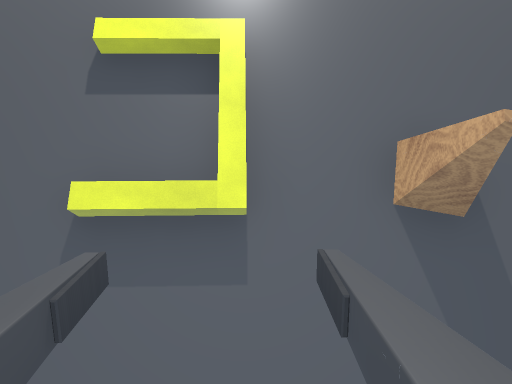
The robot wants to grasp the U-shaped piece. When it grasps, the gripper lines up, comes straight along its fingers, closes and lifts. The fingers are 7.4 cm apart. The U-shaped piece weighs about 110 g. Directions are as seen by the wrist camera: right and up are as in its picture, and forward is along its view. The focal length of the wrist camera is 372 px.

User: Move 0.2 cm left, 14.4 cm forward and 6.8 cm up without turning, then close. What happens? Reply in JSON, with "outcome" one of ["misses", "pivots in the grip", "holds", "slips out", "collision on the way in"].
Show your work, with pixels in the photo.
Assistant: Open fingertips: (182, 135) and (282, 135)
Their height above the table: 0.9 cm
Way in: clear.
The fingers overlap it by 1.4 cm from their tips.
Width at the pads: 1.9 cm
Once gripped, the pads press on it head-on.
Weight: about 110 g
Center of mass: (189, 111)
The pads can hold that.
Answer: {"outcome": "holds"}
